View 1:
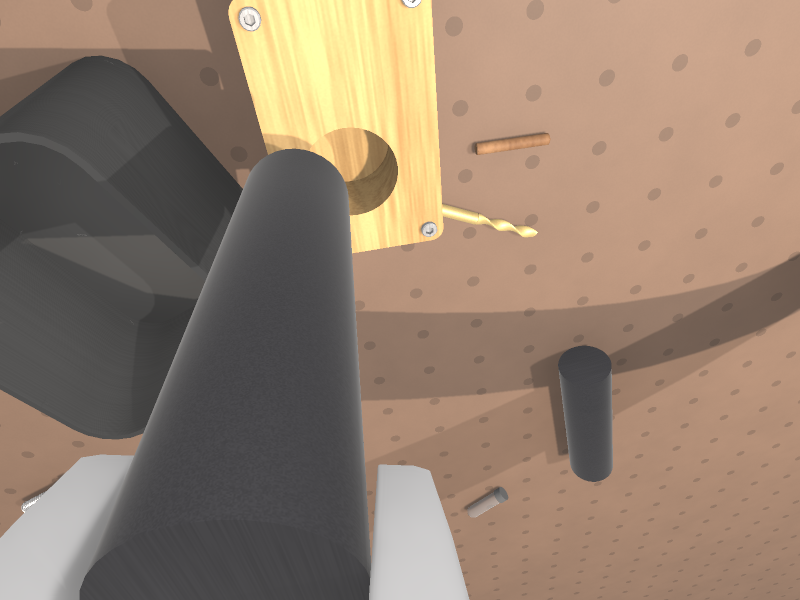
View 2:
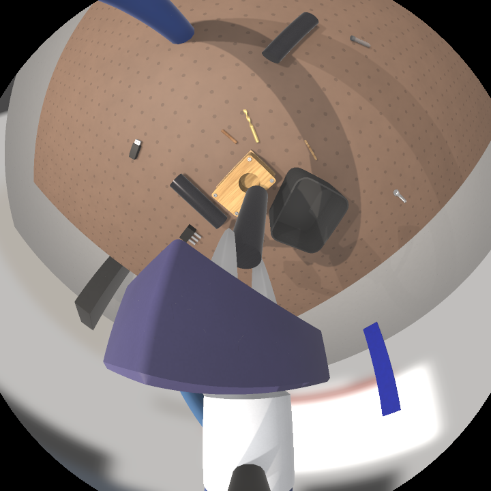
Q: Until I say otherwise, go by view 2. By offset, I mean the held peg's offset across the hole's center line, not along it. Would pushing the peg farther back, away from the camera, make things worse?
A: Yes

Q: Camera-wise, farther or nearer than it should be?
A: Farther

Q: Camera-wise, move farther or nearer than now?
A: Nearer

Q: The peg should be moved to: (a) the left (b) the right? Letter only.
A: a

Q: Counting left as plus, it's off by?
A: -13 mm

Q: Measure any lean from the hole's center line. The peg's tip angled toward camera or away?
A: toward

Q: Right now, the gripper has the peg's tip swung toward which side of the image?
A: Right

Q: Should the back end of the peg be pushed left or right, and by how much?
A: Right, 3°
